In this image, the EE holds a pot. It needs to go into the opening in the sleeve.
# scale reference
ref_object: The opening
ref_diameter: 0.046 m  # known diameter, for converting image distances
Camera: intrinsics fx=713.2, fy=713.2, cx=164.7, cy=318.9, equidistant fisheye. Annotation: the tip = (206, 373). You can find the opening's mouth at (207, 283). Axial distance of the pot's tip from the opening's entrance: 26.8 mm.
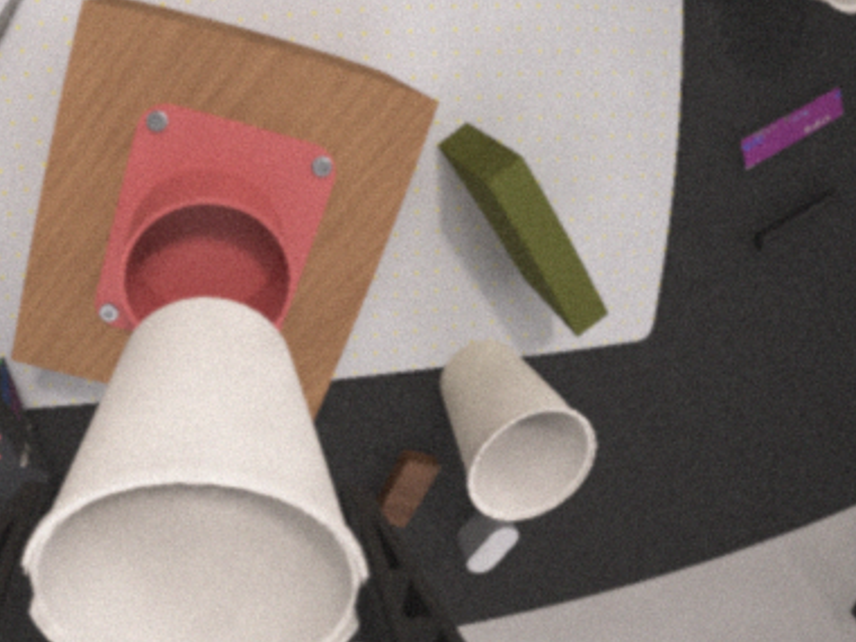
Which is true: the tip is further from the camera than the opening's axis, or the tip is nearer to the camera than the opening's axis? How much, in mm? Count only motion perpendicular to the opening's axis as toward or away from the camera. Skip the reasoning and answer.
further, 13 mm
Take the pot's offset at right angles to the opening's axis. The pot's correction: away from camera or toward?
Toward the camera.
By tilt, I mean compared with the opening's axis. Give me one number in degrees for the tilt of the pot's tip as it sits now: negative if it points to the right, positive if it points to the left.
-2°
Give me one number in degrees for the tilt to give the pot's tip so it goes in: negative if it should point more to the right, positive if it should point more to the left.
+2°
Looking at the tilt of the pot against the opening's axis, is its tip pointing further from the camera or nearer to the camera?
nearer
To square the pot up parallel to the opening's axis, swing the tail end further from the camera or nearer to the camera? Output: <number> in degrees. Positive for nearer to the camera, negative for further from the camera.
2
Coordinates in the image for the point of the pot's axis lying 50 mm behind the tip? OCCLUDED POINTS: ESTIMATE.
(198, 514)
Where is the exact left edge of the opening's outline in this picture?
(124, 285)
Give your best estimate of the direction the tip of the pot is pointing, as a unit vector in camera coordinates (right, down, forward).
[0.08, -0.48, 0.87]
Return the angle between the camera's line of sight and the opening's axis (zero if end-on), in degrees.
24°
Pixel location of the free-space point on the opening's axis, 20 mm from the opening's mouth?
(208, 316)
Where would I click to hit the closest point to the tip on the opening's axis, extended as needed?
(208, 329)
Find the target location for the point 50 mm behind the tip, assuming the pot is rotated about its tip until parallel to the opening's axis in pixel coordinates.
(208, 509)
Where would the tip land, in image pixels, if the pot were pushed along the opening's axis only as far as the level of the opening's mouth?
(205, 324)
